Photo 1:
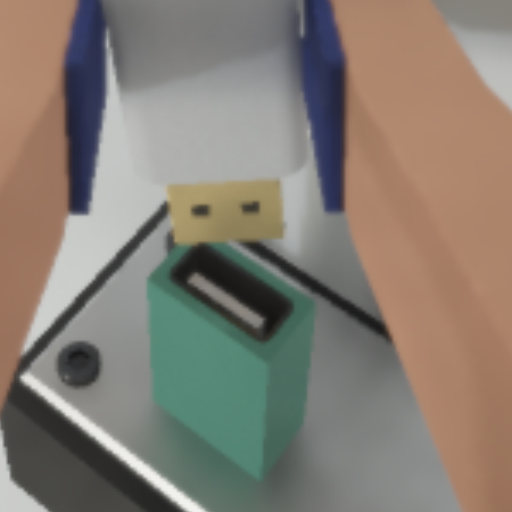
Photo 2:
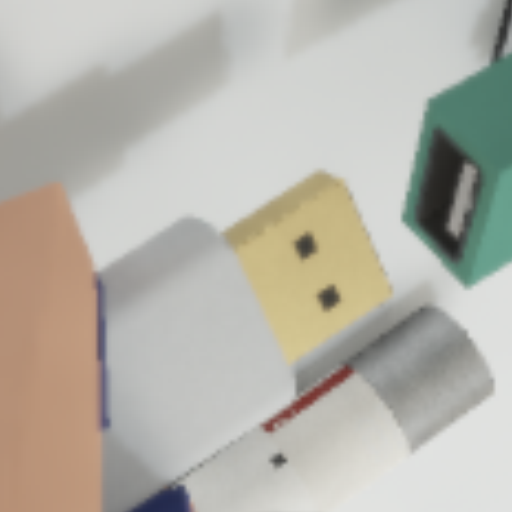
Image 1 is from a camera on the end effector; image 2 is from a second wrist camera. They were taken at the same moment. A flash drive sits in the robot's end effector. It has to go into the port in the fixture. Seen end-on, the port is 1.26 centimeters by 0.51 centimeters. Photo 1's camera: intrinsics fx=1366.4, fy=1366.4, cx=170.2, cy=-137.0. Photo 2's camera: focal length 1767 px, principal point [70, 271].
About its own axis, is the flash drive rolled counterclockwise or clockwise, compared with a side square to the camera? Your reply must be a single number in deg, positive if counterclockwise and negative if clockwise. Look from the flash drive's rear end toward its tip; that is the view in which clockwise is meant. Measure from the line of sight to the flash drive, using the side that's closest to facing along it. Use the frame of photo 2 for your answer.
-26
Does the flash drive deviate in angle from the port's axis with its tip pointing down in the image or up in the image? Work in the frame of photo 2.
up
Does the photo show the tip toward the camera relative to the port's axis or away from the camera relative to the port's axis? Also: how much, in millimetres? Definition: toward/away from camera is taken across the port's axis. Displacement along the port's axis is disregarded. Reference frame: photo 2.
3.2 mm away
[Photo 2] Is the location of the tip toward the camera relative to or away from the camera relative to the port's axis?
away
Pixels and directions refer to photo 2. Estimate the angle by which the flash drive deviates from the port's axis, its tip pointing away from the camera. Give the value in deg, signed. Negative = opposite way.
-6
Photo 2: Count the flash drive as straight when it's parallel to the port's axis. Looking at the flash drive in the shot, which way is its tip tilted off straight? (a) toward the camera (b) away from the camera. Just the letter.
a
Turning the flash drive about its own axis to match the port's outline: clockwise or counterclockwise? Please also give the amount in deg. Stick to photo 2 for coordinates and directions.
38° clockwise
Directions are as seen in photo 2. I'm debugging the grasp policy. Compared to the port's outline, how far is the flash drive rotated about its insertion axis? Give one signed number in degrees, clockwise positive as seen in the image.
-38°
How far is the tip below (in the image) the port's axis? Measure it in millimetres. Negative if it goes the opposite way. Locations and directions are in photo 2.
-1.4
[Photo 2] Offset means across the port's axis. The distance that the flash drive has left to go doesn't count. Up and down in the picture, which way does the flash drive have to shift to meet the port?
Down
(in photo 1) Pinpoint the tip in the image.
[229, 225]
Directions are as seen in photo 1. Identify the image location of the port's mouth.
[230, 290]
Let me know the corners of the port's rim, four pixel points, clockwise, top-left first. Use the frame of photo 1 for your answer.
[199, 244], [290, 305], [263, 339], [172, 275]
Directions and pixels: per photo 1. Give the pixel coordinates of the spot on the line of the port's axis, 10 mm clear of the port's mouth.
[232, 239]
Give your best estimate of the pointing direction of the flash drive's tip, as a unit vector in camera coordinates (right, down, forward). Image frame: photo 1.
[0.11, 0.79, 0.61]
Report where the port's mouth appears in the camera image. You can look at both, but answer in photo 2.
[447, 197]
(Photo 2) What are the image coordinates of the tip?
[357, 231]
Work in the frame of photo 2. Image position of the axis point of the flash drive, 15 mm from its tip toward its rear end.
[216, 324]
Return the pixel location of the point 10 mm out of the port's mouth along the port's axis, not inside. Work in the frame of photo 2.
[355, 251]
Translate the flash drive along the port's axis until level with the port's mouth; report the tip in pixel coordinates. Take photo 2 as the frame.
[423, 193]
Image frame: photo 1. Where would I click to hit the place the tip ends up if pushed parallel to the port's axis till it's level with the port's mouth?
[228, 262]
